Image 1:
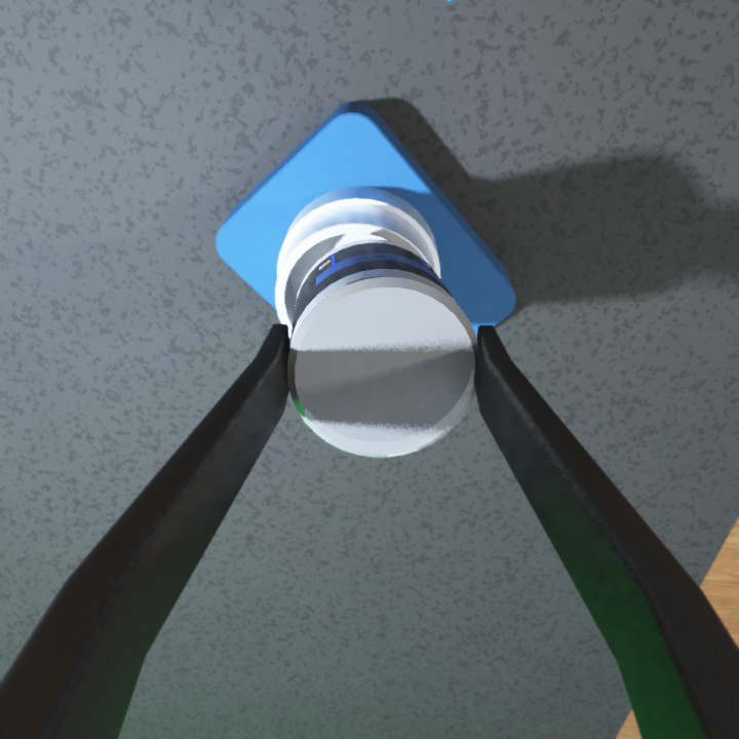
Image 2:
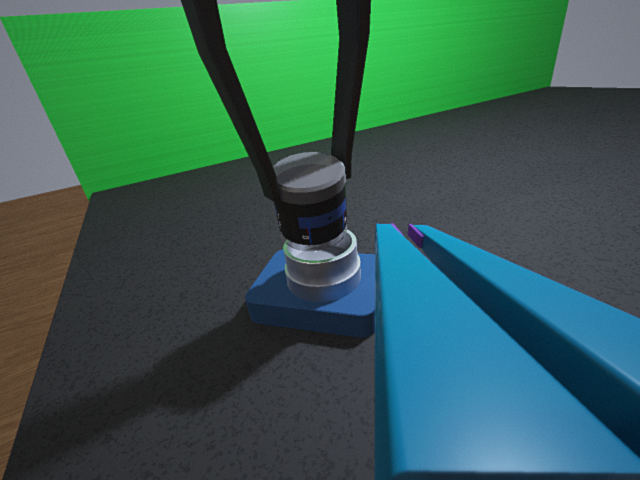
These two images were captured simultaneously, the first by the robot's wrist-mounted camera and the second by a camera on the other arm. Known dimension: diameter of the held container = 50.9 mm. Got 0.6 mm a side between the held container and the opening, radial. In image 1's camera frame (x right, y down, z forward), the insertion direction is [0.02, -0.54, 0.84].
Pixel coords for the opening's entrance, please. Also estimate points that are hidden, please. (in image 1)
(356, 302)
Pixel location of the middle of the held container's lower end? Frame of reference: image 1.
(370, 313)
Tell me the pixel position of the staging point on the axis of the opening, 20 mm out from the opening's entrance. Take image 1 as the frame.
(354, 329)
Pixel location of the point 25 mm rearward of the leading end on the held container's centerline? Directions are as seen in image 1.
(377, 338)
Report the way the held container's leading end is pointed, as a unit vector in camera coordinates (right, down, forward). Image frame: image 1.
[-0.07, -0.38, 0.92]
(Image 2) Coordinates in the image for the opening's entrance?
(319, 242)
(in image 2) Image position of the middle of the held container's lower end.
(313, 230)
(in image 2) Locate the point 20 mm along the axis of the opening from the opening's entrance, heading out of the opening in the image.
(316, 220)
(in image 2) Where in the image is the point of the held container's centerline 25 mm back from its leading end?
(310, 203)
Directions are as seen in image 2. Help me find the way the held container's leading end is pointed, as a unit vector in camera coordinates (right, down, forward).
[0.09, 0.76, 0.65]
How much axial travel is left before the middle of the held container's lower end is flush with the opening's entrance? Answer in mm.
14.1 mm
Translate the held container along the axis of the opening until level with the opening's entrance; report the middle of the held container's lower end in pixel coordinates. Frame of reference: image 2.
(316, 246)
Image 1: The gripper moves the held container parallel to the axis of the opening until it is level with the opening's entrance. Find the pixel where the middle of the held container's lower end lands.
(371, 295)
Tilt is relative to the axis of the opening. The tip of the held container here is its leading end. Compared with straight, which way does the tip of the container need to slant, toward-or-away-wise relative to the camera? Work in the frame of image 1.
Toward the camera
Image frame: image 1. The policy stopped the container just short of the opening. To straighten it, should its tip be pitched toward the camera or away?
Its tip should be pitched toward the camera.
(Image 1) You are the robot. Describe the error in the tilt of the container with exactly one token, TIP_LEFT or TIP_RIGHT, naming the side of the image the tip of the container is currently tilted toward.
TIP_LEFT
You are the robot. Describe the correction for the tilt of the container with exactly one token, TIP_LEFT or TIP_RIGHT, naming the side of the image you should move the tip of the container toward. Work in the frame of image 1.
TIP_RIGHT
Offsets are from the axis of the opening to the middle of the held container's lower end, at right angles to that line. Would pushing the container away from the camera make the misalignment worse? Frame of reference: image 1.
No
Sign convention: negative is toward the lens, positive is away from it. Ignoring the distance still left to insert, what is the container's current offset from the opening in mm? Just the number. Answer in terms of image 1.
-3.3
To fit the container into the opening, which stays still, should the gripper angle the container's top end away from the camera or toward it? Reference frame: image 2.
Angle the top end 12 degrees away from the camera.
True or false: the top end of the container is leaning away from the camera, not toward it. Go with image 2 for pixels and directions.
False
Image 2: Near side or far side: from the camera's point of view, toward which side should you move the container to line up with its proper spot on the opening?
Far side
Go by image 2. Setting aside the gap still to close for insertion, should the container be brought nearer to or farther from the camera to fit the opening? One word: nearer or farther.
farther
